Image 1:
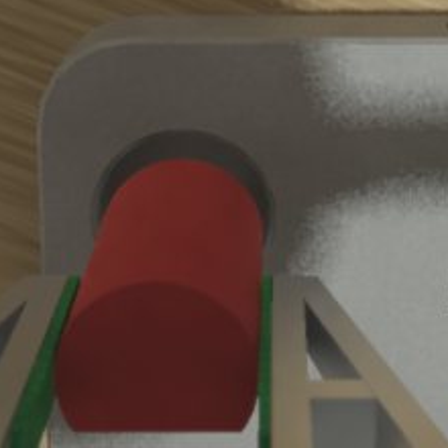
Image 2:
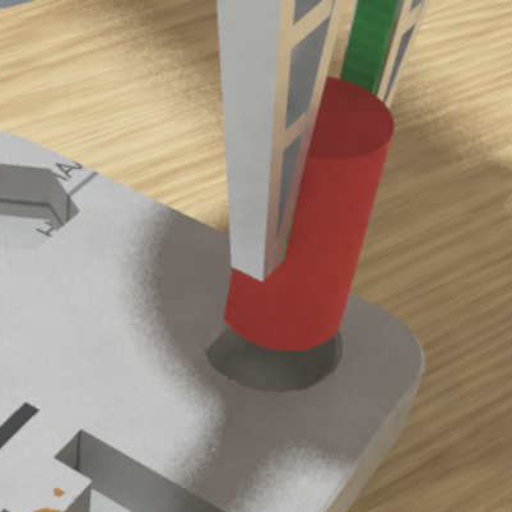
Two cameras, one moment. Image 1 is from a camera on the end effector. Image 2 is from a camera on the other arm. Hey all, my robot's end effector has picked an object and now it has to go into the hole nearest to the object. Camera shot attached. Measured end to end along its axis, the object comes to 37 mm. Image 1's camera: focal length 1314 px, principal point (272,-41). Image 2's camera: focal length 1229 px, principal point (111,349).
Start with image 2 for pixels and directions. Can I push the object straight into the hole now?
Yes. It's lined up and straight, so push it straight in.
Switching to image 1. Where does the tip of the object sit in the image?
(182,236)
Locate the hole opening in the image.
(183,219)
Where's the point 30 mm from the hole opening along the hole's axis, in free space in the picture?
(163,319)
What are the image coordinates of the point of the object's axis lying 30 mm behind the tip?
(162,346)
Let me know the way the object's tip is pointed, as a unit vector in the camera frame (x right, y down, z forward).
[0.00, -0.17, 0.99]
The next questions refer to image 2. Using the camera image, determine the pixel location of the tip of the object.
(280,305)
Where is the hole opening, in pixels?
(269,337)
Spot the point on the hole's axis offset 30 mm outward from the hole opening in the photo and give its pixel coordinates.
(300,194)
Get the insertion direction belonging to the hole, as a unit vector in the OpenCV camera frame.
[-0.06, 0.70, 0.72]
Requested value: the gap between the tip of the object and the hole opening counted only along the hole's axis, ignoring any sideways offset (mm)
8 mm
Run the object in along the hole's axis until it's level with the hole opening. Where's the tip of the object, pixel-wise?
(272,341)
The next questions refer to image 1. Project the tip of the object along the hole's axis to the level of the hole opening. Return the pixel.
(187,212)
